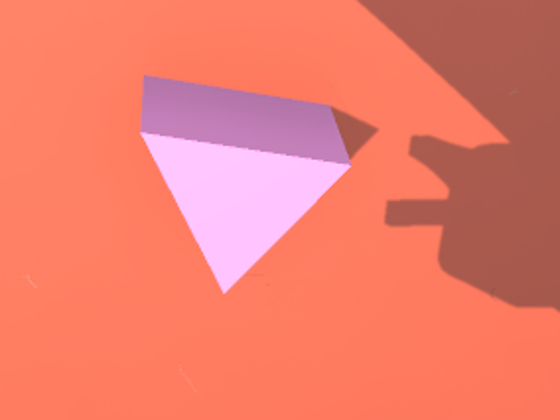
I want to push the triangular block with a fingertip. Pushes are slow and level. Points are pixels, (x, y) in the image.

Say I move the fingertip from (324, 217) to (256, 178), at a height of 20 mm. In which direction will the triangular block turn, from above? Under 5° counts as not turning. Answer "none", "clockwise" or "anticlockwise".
none
